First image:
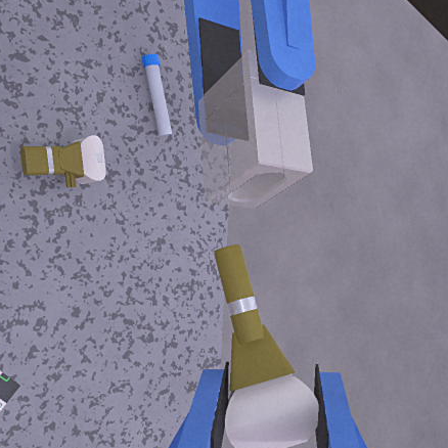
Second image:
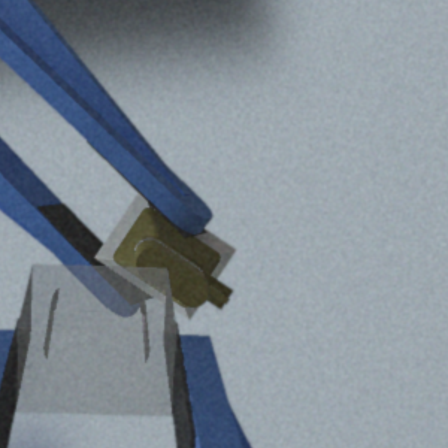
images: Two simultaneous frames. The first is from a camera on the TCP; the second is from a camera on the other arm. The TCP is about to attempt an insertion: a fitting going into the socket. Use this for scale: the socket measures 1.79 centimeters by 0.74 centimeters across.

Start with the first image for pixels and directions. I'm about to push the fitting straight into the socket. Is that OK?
No. Tilt the fitting's tail end 10° left and 9° towards the camera, pivoting on its tip. Twist it 31° clockwise, as seen from its tail end. Move the fitting 8.6 mm right and 12.0 mm towards the camera. Then guide it straight in.

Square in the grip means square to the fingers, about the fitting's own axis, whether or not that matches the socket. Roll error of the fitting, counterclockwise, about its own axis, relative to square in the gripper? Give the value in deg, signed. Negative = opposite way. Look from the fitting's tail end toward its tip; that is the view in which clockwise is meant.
-3
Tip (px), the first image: [227, 251]
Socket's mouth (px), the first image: [257, 188]
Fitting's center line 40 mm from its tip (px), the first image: [268, 408]
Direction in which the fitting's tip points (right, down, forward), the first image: [-0.27, -0.96, 0.12]
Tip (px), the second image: [172, 277]
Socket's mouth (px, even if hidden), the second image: [98, 302]
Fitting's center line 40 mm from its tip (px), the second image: [165, 253]
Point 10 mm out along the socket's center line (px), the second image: [99, 282]
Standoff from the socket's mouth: 11.5 mm
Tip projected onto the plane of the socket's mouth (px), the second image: [176, 299]
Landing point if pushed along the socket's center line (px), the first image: [224, 208]

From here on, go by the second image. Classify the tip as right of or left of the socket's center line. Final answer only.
Right

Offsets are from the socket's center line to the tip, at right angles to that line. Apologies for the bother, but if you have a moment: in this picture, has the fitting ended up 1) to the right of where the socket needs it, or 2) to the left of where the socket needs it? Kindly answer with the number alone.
1
